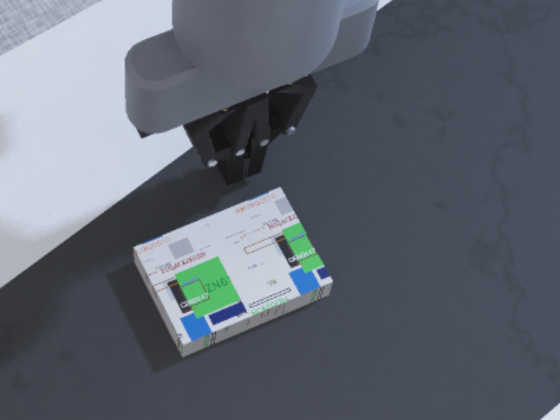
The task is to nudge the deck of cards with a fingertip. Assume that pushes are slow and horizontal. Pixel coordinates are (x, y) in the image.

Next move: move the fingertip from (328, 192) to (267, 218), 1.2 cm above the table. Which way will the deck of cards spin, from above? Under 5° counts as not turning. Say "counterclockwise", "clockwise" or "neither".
counterclockwise
